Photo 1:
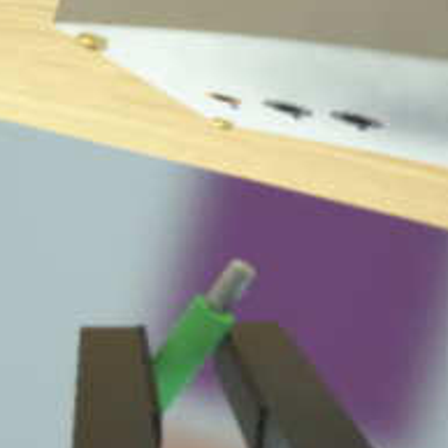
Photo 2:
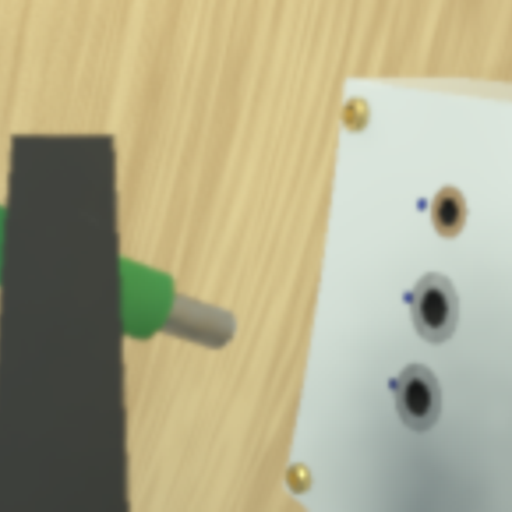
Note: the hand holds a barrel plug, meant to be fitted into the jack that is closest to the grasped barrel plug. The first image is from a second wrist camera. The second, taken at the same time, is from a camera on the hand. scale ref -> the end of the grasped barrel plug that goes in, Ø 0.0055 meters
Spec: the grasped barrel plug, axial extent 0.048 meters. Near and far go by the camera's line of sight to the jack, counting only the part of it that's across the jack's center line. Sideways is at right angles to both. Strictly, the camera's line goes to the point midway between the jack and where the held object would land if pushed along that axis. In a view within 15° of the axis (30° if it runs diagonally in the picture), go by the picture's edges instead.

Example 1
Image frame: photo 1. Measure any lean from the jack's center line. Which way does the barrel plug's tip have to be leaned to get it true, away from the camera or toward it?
Away
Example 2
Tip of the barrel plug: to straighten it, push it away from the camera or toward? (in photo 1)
Away
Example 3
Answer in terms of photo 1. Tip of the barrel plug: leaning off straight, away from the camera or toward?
Toward
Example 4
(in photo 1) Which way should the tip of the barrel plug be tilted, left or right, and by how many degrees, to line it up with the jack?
Left, 19 degrees
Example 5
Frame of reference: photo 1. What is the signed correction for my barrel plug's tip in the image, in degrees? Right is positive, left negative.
-19°
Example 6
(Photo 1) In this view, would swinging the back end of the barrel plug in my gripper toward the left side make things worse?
Yes
